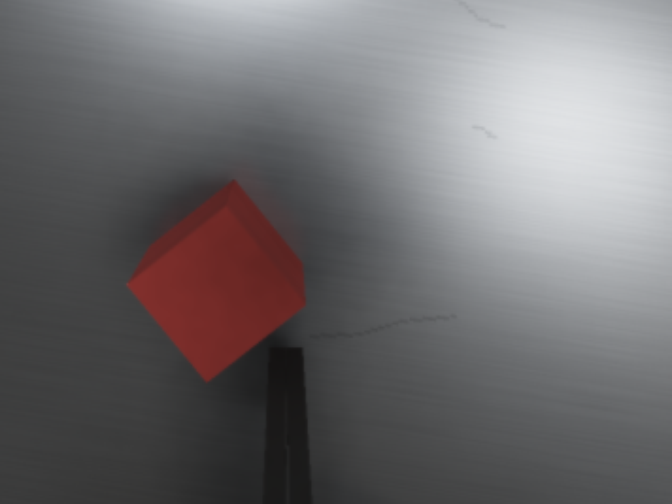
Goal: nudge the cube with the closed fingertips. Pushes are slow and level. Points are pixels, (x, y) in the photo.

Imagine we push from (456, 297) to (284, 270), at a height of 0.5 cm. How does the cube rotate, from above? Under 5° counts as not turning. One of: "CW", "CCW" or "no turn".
no turn
